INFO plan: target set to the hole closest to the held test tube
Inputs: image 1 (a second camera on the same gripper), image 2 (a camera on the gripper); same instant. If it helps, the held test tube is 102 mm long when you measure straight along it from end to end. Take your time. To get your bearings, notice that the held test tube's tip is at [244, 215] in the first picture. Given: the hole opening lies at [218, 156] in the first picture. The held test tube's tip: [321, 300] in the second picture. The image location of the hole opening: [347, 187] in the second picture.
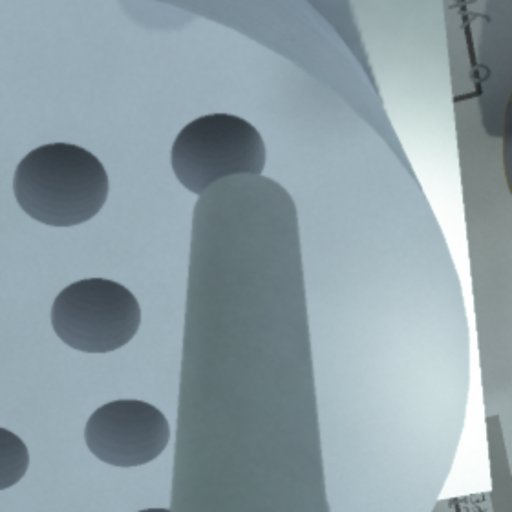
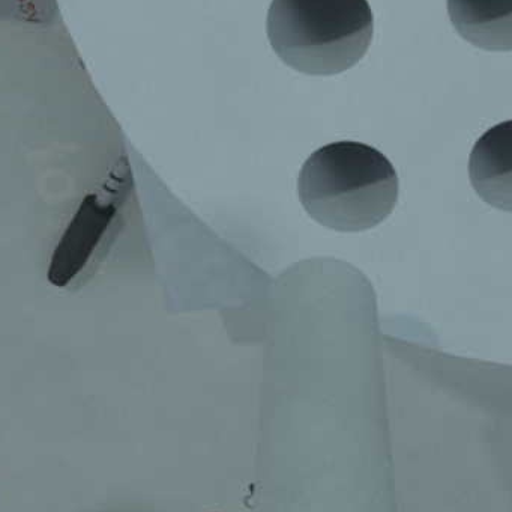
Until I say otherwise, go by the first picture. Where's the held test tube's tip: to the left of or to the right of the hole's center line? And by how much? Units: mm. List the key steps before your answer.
Tip at [244, 215], hole at [218, 156]
Gap along the axis ≈ 25.2 mm
Pushed straight in, it lands at [232, 133]
Its miss has a component of 17.2 px right
Scale that way ≈ 6.25 px/mm
Offset = 17.2 / 6.25 = 2.8 mm
So: 2.8 mm right

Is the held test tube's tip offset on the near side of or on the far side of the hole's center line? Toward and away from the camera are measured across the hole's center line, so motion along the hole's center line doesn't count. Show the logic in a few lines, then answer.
The first picture: tip at [244, 215], hole at [218, 156]
The second picture: tip at [321, 300], hole at [347, 187]
Let g be the gap along the axis, d the offset away from the first picture's camera, and s the offset to the right in the first picture
s ≈ 2.7 mm
In the first picture it looks 8.3 mm out along the axis: 0.46 g + 0.89 d - 0.02 s = 8.3
In the second picture it looks 15.0 mm out along the axis: 0.45 g - 0.88 d + 0.16 s = 15.0
Solving: g = 25.2 mm, d = -3.7 mm
So: Near side

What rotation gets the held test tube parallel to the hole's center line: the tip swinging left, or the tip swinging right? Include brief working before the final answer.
Tip at [244, 215]
50 mm back along its center line: [248, 498]
If it were straight, that would be at [286, 495]
The difference has a component of 37.8 px left
At about 10.87 px/mm, that's 37.8 / 10.87 = 3.5 mm
Its back end leans asin(3.5 / 50) = 4° that way, so its tip points right
So: Left
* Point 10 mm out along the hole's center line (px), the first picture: [221, 187]
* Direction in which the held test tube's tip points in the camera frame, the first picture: [0.01, -0.37, 0.93]
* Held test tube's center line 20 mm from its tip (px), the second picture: [323, 395]
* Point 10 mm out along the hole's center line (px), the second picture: [344, 218]
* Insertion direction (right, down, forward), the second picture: [0.08, -0.38, 0.92]
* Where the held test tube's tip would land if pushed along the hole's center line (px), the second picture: [332, 210]
